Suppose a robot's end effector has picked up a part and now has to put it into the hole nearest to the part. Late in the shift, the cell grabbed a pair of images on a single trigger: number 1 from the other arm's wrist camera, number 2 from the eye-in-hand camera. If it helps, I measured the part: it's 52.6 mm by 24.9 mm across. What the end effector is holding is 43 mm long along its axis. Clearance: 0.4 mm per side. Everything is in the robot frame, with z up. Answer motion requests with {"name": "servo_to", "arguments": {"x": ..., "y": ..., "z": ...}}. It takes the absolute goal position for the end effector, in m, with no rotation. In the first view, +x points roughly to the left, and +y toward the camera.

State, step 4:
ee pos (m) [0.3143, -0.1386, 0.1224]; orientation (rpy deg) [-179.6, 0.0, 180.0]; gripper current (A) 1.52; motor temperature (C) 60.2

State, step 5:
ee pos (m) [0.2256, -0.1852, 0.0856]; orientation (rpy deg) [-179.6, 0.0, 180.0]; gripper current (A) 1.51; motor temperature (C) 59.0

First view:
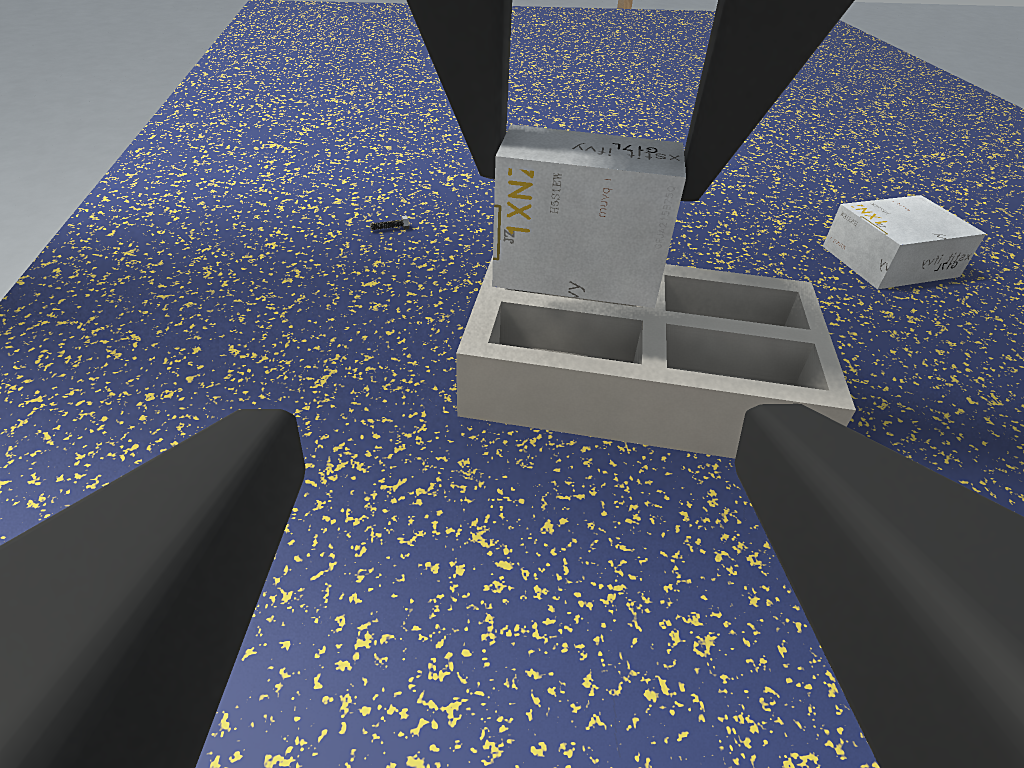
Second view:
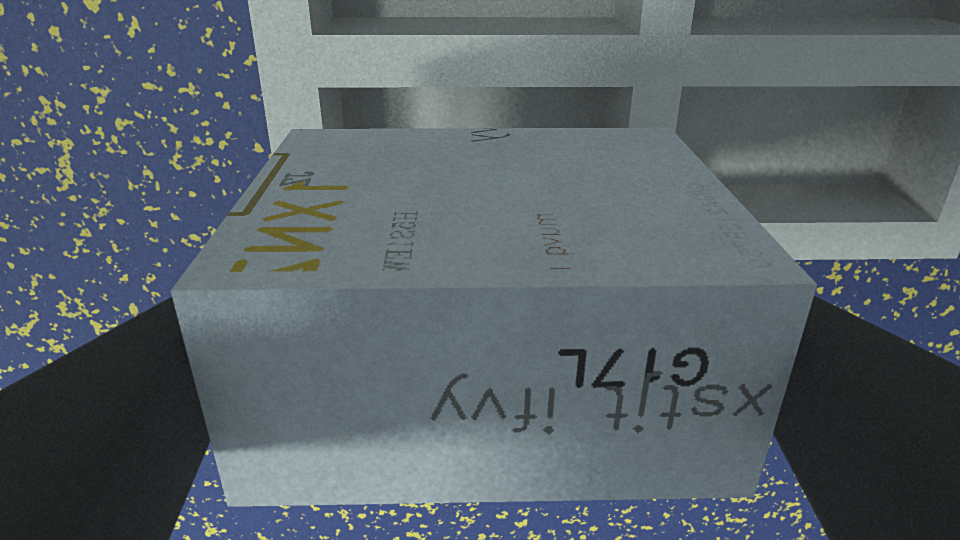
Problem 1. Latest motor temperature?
59.0 C
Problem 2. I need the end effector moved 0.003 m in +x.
{"name": "servo_to", "arguments": {"x": 0.2286, "y": -0.1852, "z": 0.0856}}
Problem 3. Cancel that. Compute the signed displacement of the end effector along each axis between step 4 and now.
[-0.0887, -0.0466, -0.0368]
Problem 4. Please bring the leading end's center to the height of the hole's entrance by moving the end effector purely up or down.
{"name": "servo_to", "arguments": {"x": 0.2256, "y": -0.1852, "z": 0.0627}}
